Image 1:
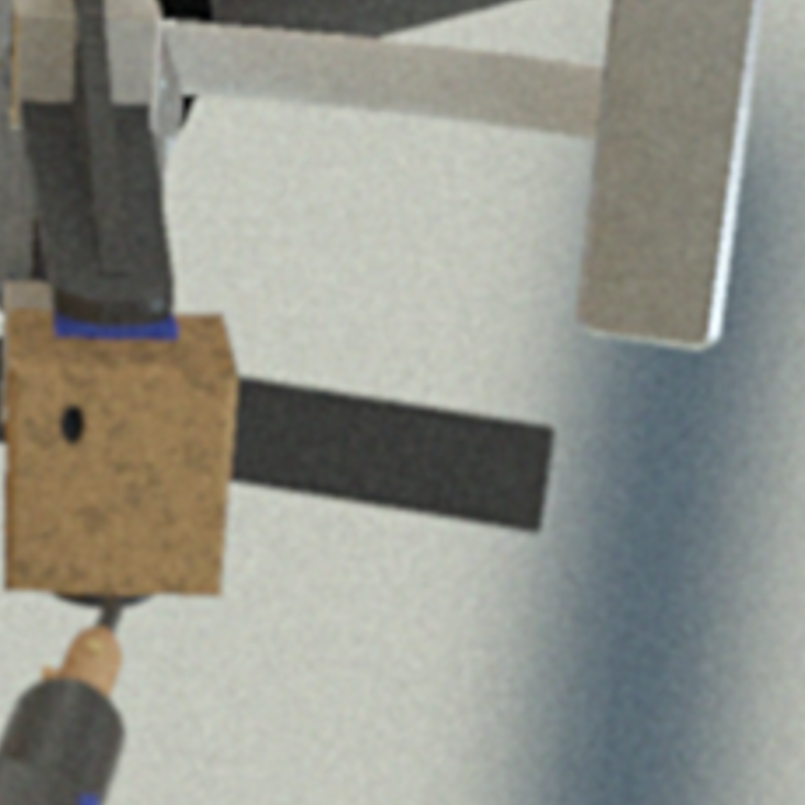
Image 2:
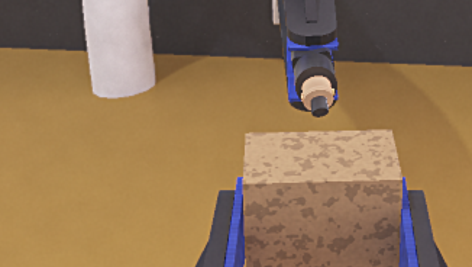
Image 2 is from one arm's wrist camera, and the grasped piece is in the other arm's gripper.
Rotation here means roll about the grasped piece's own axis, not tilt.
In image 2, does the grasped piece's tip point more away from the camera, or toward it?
toward

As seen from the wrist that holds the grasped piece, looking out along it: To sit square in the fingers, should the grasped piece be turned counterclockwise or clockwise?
counterclockwise

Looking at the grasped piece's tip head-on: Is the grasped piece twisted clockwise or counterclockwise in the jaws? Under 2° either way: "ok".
counterclockwise
